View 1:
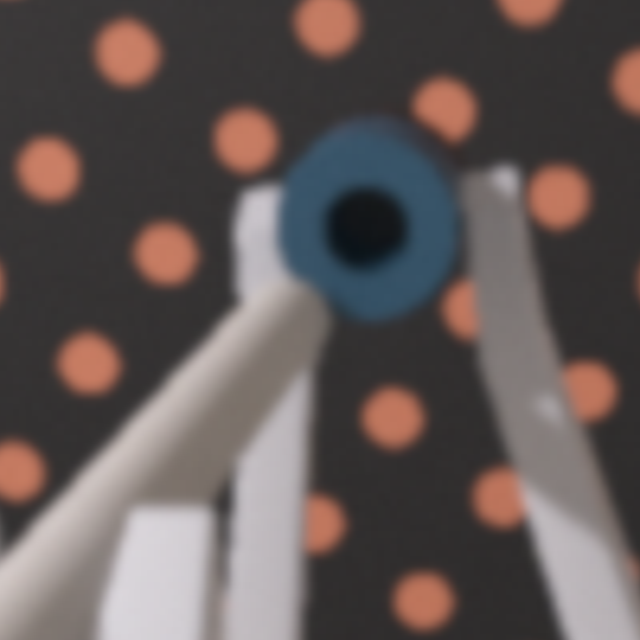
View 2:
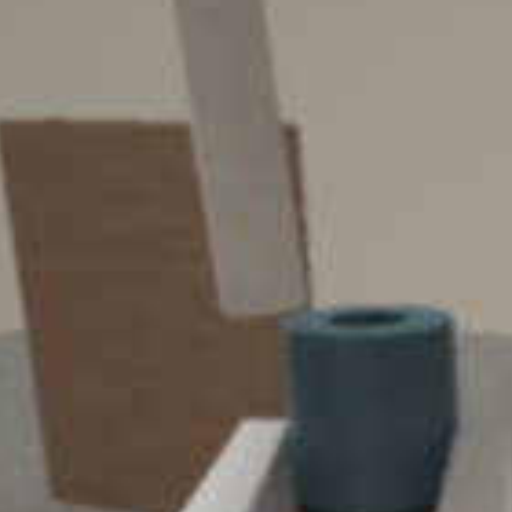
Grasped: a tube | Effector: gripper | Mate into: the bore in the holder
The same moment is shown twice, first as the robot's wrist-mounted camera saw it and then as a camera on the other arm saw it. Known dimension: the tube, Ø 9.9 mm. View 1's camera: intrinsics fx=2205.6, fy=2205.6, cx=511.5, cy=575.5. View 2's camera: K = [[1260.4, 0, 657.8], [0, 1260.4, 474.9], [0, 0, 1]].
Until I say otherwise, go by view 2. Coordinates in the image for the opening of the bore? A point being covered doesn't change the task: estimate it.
(368, 319)
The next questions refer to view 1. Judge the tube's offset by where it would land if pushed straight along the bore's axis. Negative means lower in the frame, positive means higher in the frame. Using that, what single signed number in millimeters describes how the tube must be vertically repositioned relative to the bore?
+10.3 mm
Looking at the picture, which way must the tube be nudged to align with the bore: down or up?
Up
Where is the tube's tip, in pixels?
(287, 320)
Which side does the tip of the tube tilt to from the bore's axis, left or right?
Right
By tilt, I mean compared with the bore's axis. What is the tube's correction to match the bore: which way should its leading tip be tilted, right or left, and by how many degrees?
Left, 3 degrees
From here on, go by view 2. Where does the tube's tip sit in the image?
(265, 307)
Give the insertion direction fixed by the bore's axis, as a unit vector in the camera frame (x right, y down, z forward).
[0.00, 0.95, 0.31]
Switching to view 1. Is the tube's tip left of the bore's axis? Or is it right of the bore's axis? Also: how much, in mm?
Left, 9.3 mm
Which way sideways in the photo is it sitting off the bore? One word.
left
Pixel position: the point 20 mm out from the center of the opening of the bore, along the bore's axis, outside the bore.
(351, 256)
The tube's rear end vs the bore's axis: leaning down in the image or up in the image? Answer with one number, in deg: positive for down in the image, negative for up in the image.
1
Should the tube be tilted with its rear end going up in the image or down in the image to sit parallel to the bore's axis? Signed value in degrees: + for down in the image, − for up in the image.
-1
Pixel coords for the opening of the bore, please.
(366, 229)
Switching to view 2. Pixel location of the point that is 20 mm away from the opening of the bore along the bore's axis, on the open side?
(356, 159)
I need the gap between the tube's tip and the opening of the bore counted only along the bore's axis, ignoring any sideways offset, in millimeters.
3.2 mm
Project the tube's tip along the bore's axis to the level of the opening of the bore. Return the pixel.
(268, 333)
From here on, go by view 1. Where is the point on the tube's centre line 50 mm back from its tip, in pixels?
(200, 427)
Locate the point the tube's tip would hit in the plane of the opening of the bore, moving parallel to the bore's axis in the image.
(290, 315)
